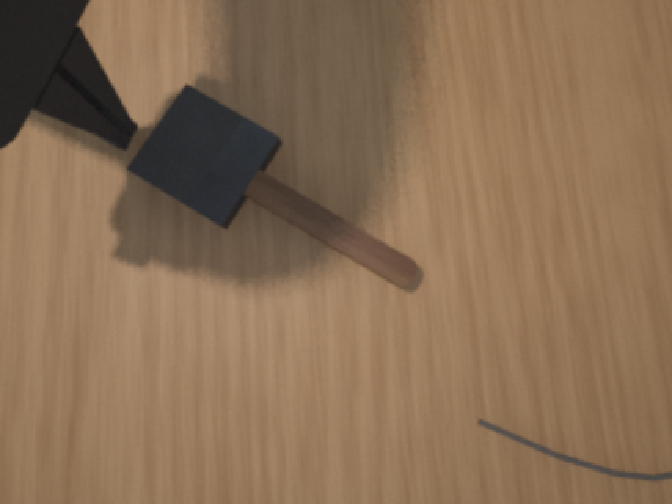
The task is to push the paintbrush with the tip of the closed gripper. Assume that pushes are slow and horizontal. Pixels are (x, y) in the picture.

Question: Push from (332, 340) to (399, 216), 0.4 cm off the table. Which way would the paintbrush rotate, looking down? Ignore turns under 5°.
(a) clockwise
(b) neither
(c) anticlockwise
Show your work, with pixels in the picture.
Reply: In the picture, it goes mostly up.
The center of mass is at (248, 181).
The push's line passes right of the center of mass.
Pushing up, right of the center of mass, turns it counterclockwise.
Answer: c
